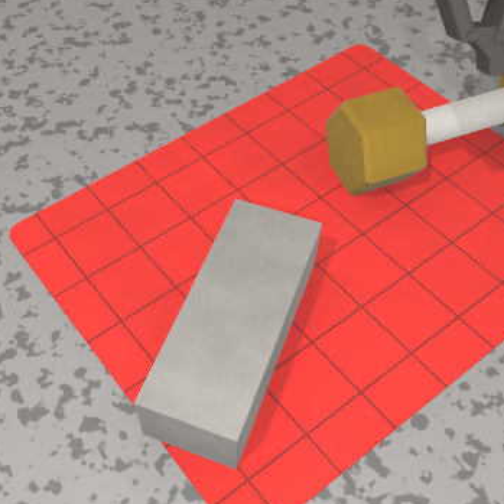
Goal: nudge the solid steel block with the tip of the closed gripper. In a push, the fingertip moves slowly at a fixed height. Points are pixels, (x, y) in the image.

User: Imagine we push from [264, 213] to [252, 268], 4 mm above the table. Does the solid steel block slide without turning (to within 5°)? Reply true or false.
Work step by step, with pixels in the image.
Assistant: In the image, it goes mostly down.
The center of mass is at [235, 324]. Projected to the push's height, it's at [235, 339].
The push's line passes through the center of mass.
Pushing down, through the center of mass, slides it with almost no turn.
Answer: true
